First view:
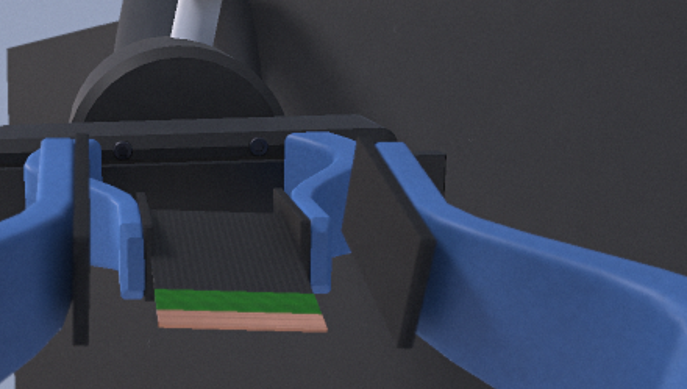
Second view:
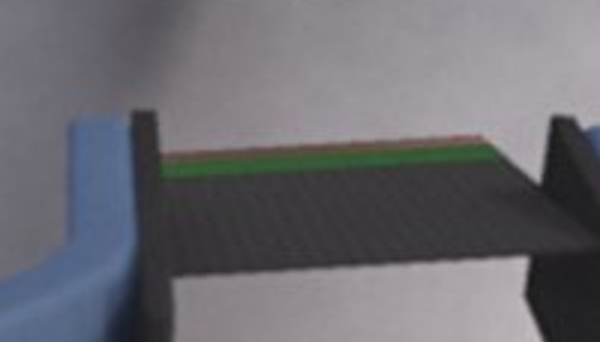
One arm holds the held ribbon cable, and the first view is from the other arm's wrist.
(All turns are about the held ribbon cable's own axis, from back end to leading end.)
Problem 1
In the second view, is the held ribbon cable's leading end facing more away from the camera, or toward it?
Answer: away

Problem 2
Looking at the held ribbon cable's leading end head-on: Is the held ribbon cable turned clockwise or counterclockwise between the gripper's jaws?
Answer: clockwise

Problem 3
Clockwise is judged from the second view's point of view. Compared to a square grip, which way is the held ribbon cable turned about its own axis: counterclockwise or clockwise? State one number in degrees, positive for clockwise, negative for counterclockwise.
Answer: -4
